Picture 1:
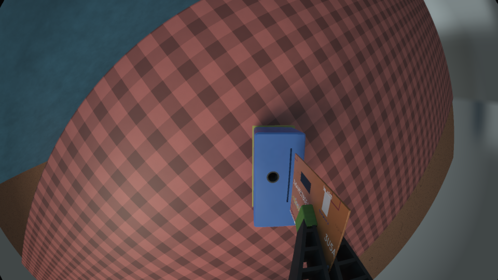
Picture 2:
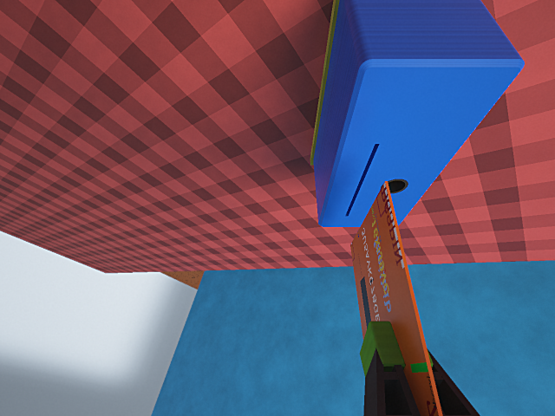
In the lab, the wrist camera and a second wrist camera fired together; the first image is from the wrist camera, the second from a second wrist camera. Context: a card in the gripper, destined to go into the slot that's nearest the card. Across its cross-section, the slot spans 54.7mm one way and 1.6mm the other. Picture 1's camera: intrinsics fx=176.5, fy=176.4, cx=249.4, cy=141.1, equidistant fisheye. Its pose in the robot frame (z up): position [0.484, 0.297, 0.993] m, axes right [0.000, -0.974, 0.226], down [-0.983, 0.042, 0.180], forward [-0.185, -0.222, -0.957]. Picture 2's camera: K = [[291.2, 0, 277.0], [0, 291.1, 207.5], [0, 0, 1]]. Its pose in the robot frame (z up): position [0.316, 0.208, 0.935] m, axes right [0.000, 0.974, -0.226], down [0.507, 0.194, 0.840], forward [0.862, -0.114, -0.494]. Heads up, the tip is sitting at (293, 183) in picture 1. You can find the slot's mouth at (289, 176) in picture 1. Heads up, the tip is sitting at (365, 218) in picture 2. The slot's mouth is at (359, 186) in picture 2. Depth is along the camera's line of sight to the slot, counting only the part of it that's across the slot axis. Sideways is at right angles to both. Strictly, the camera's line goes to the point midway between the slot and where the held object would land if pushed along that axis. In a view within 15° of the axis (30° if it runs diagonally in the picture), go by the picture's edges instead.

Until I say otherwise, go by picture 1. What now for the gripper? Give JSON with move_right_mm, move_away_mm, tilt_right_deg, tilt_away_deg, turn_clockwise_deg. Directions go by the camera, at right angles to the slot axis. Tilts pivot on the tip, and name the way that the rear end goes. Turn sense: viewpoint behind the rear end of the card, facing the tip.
{"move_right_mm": 0.2, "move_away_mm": 0.2, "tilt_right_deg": 0, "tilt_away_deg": 0, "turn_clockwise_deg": 0}
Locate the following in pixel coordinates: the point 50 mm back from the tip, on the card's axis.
(311, 217)
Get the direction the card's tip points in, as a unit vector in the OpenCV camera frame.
[0.00, -0.19, 0.98]
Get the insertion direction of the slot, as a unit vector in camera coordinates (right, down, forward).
[0.00, -0.18, 0.98]
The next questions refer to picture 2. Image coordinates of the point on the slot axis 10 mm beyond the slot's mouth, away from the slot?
(362, 205)
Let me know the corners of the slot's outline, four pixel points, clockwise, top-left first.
(374, 145), (378, 145), (348, 215), (345, 215)
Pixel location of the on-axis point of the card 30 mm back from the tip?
(377, 291)
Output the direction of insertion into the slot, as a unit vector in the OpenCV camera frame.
[0.00, -0.86, 0.51]
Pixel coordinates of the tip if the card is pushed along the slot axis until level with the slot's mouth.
(359, 186)
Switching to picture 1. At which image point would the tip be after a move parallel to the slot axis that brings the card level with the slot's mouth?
(289, 176)
